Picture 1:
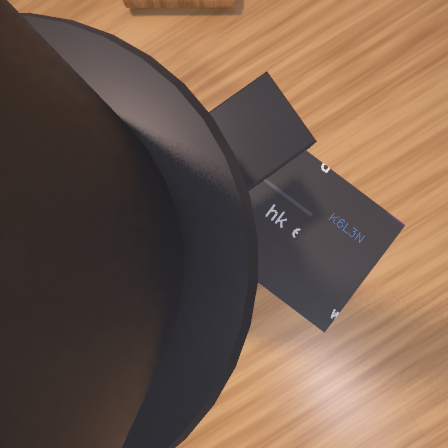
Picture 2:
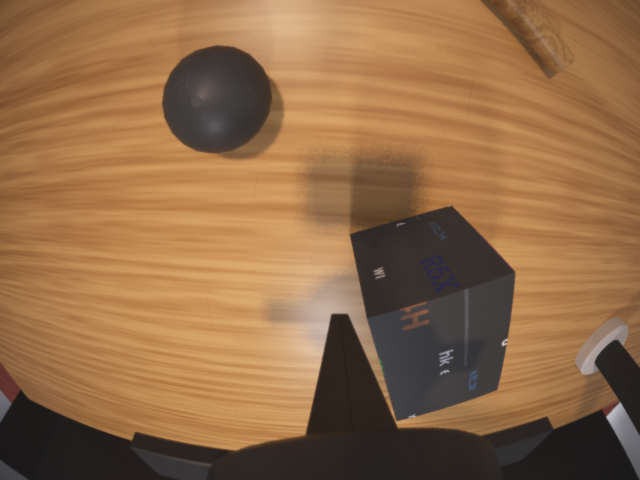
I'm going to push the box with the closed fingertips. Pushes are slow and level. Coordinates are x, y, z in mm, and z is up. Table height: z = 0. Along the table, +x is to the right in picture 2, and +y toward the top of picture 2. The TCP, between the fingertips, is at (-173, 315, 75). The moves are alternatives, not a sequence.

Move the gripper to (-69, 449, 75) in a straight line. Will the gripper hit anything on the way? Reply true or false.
false

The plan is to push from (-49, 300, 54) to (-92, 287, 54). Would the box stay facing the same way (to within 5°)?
Yes.

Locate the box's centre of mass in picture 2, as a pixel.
(428, 315)

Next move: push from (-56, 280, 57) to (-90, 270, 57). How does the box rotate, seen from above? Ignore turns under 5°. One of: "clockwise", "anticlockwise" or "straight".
clockwise
